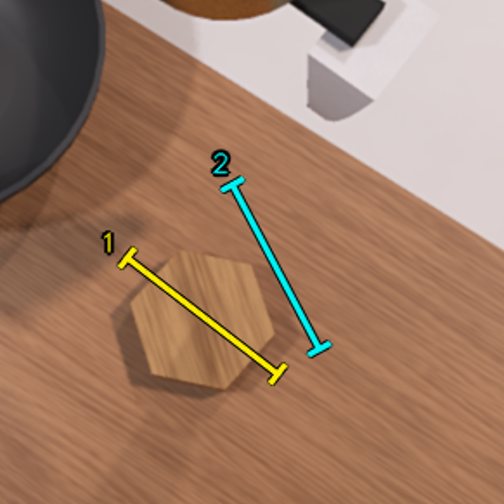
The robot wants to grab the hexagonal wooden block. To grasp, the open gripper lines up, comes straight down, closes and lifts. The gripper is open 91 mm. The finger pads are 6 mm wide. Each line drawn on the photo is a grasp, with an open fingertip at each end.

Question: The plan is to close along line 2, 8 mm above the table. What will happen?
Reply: The fingers miss it, and close on air.
